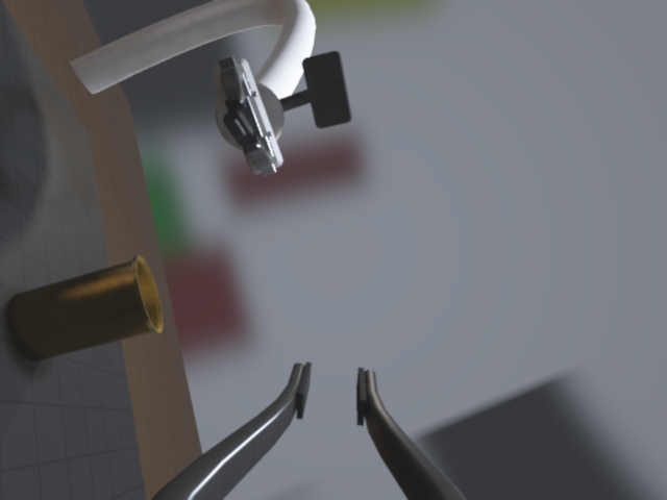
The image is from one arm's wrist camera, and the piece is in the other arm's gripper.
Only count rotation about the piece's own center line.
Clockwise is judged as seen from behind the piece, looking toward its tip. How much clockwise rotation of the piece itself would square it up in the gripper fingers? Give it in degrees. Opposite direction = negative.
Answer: -12
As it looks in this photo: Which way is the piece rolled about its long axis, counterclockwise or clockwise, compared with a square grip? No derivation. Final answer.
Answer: counterclockwise
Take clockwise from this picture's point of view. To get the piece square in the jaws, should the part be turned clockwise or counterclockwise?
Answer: clockwise
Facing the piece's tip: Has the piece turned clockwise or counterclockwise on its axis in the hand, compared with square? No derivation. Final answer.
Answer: counterclockwise
